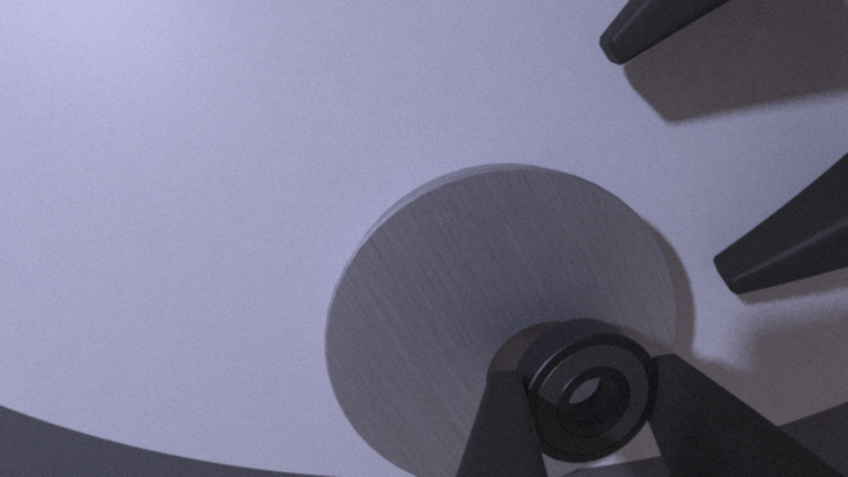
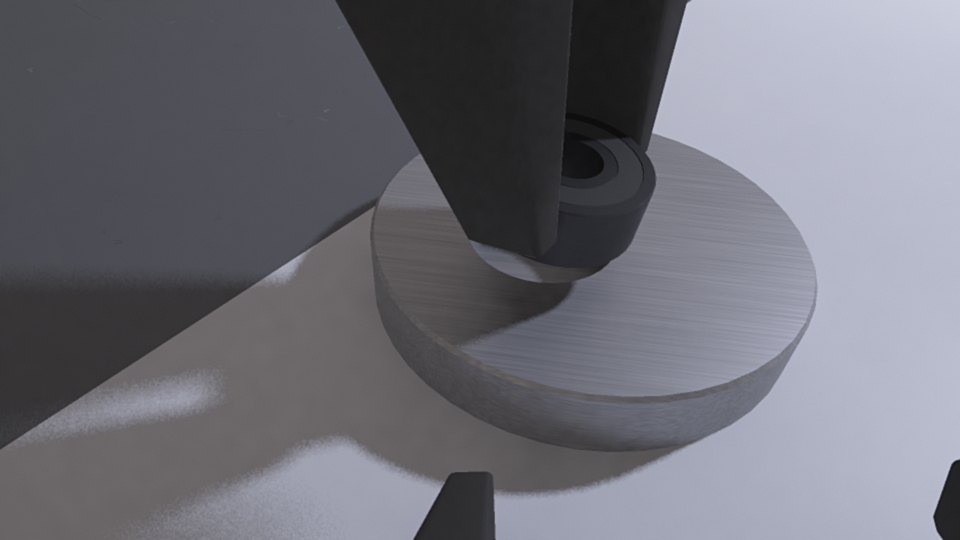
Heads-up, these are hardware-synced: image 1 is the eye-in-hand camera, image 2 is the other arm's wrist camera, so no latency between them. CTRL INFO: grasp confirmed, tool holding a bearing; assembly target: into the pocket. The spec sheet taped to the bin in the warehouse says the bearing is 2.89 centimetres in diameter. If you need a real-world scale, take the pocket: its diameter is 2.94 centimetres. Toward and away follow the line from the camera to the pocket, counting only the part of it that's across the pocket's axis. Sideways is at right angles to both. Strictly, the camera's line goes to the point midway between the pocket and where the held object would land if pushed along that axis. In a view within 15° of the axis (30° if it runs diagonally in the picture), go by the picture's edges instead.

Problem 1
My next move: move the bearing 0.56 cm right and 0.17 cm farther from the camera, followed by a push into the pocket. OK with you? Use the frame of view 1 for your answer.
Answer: No. That move goes the wrong way. Tilt the bearing's back end 4 deg left and 6 deg farther from the camera, pivoting on its leading end. Shift the bearing 0.56 cm left and 0.17 cm farther from the camera. Then push it straight in.
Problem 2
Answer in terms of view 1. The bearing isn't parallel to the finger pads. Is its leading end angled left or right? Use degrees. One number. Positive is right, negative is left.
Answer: -1
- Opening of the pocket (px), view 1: [546, 376]
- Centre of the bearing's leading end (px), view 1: [576, 380]
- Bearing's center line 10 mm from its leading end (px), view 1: [592, 400]
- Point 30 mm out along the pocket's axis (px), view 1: [584, 456]
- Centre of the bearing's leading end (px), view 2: [556, 209]
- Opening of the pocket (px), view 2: [542, 232]
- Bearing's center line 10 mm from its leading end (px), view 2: [570, 165]
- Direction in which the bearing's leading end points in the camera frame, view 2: [-0.14, 0.68, 0.72]
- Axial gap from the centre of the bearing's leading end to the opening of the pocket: 0.97 cm
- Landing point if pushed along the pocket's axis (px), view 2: [550, 251]
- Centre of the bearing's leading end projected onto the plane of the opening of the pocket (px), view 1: [564, 360]
